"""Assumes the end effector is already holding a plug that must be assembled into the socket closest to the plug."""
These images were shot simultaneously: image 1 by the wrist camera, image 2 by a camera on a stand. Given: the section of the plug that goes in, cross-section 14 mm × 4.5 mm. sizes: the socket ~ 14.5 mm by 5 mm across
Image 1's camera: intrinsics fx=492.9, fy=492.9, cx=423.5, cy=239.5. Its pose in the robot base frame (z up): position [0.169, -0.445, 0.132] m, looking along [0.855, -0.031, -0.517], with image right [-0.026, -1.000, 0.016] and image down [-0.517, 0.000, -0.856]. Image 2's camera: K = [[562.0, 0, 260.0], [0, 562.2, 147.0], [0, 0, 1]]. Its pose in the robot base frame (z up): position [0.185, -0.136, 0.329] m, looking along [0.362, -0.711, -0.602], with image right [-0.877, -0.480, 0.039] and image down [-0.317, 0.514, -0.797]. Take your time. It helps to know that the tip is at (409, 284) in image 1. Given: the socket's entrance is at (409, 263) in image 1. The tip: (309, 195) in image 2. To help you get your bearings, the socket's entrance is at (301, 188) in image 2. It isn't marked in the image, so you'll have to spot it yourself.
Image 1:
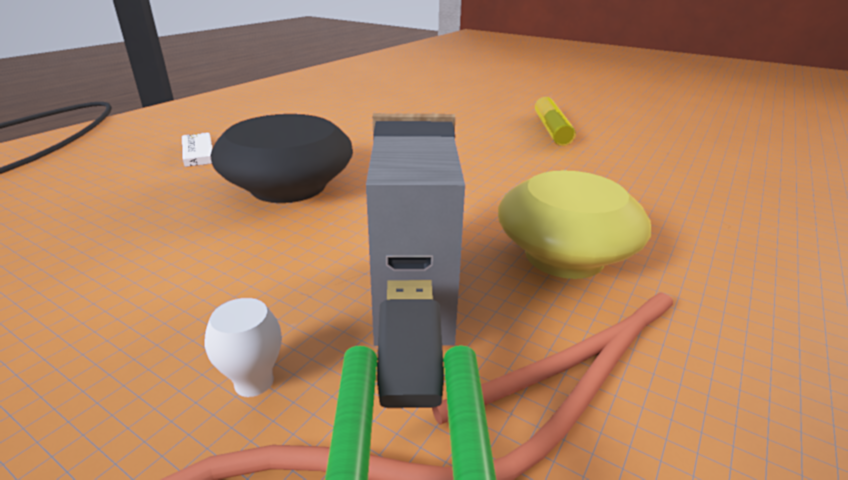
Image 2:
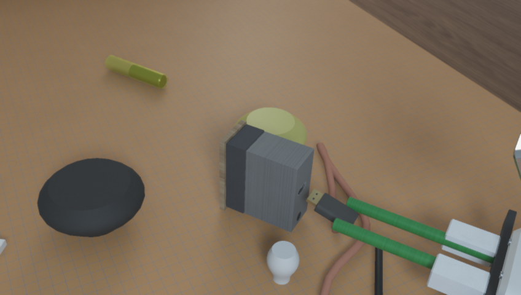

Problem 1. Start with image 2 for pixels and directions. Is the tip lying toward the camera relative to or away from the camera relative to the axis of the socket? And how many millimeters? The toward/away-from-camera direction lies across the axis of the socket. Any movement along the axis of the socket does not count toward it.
2.5 mm away
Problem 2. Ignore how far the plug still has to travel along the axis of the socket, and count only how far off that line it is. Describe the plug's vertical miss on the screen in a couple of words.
Too far down
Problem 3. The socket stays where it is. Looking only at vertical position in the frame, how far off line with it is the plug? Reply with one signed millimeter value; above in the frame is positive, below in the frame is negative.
-2.6 mm
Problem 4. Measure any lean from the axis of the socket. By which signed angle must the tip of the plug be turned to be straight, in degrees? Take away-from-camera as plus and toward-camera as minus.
+11°
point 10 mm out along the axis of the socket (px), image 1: (409, 280)
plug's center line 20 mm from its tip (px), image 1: (410, 337)
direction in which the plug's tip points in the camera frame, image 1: [-0.03, -0.72, 0.69]
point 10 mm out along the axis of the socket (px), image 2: (313, 193)
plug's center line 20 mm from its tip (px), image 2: (331, 208)
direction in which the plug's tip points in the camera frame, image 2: [-0.84, -0.51, 0.18]
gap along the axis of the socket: 6.8 mm
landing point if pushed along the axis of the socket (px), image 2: (301, 192)
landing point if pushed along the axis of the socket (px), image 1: (409, 272)
